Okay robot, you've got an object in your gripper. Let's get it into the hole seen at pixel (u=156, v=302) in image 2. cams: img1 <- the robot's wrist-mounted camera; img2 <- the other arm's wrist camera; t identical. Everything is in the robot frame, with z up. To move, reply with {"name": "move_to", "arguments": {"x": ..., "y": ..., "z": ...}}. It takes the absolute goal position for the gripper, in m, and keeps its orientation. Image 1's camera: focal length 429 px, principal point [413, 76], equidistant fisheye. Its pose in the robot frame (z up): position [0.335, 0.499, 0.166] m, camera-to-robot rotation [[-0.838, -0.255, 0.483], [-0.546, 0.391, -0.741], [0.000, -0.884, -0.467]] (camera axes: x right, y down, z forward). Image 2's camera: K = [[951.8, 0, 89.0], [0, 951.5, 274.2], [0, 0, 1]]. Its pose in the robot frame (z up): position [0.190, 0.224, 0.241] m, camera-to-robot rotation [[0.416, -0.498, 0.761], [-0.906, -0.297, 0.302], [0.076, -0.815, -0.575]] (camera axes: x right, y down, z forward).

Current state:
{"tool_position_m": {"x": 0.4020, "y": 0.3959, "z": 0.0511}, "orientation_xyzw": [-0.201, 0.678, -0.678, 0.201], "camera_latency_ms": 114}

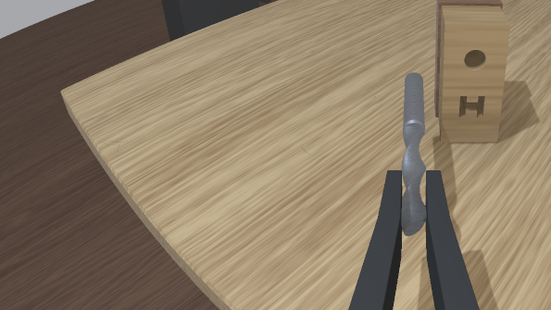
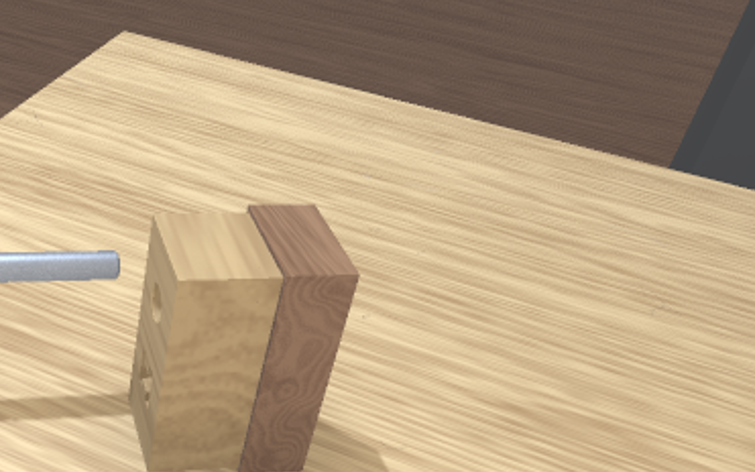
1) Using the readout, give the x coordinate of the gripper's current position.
0.4020 m
